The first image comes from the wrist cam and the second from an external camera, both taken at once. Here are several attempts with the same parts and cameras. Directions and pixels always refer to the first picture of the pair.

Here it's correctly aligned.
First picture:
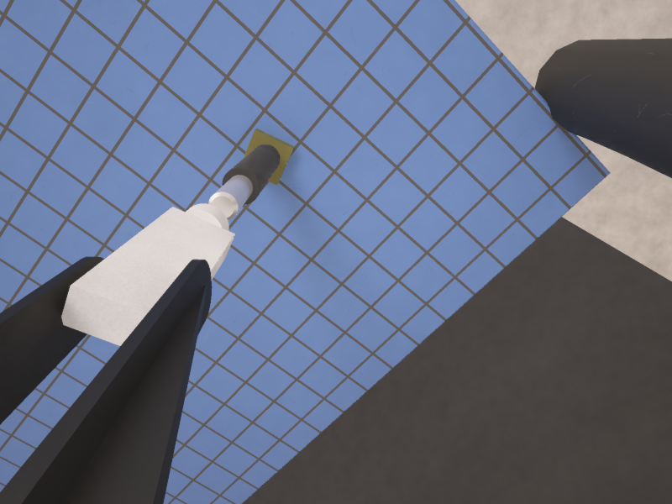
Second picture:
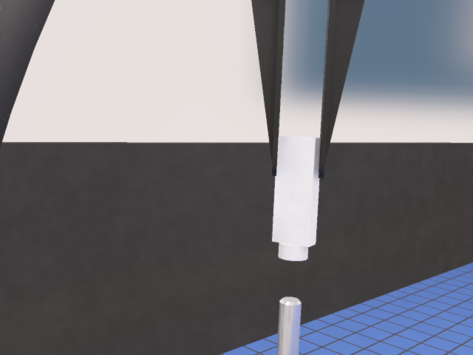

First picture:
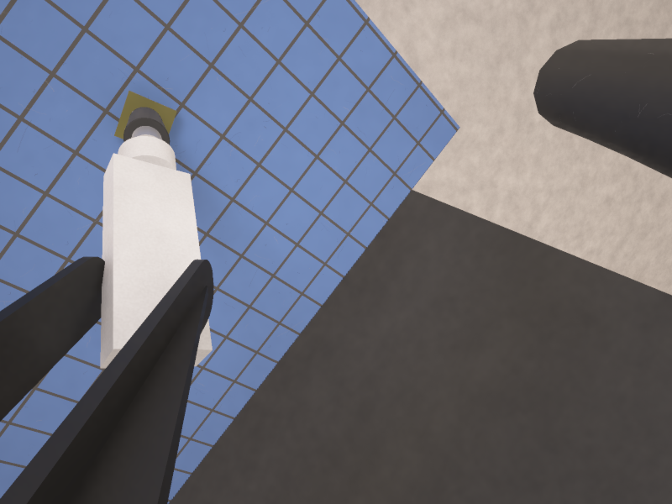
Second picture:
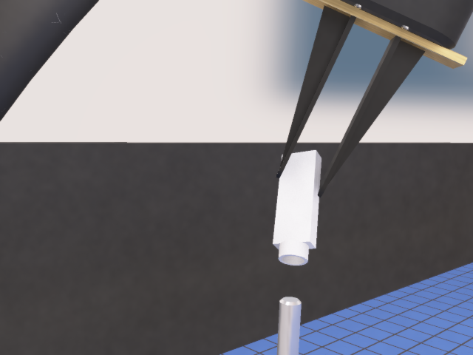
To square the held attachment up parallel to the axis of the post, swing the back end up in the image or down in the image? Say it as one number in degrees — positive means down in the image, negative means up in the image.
-35

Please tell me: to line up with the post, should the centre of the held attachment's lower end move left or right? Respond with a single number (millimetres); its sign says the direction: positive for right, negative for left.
0.1

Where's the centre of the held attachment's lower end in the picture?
(147, 155)

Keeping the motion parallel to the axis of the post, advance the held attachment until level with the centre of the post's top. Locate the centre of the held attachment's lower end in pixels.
(146, 146)

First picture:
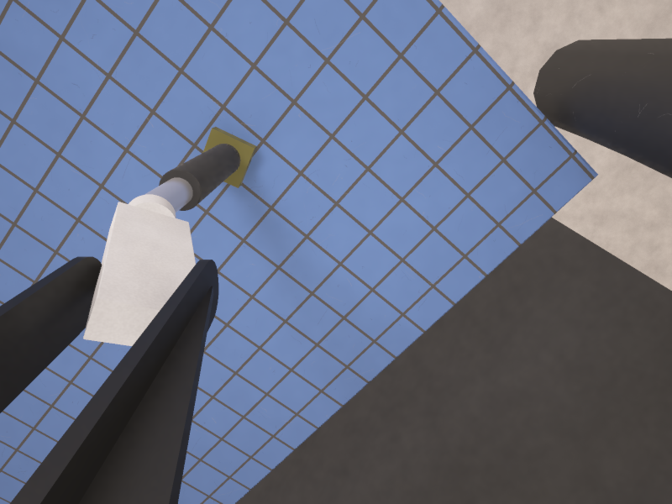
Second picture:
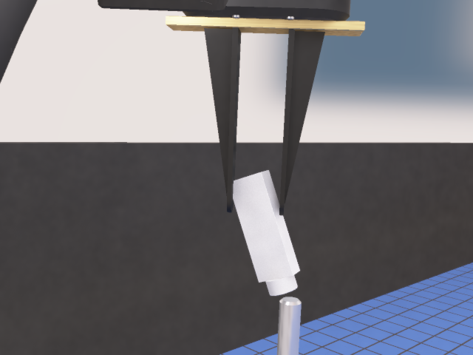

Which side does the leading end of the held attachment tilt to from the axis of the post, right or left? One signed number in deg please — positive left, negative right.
20

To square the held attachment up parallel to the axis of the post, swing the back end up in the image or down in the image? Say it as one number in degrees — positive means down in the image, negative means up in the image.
-5

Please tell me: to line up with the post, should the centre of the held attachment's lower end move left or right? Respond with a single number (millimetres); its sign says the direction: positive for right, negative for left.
-5.0

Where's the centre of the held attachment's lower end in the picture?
(150, 216)

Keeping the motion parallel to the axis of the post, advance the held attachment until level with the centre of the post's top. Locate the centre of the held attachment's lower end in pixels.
(156, 212)
